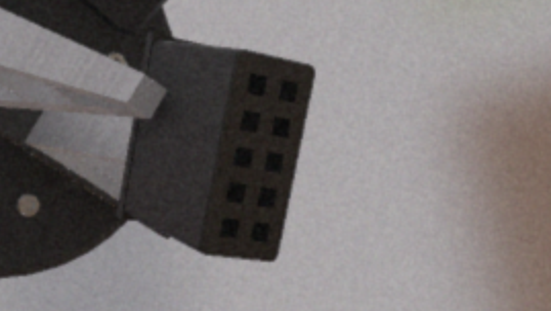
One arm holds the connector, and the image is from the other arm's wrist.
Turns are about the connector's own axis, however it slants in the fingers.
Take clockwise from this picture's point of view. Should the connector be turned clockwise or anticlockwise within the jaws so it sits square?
clockwise
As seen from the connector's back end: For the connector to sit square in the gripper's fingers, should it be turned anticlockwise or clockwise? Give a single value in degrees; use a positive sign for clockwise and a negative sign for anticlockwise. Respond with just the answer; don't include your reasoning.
-24
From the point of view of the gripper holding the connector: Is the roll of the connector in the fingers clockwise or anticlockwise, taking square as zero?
clockwise
